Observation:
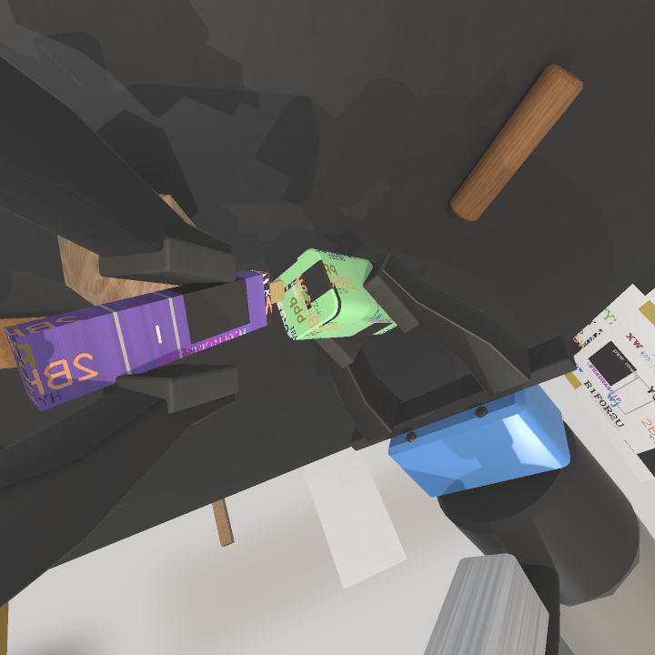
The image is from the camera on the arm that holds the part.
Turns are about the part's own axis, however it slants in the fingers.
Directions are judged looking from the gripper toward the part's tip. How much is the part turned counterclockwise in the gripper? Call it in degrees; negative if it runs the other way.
-13.8
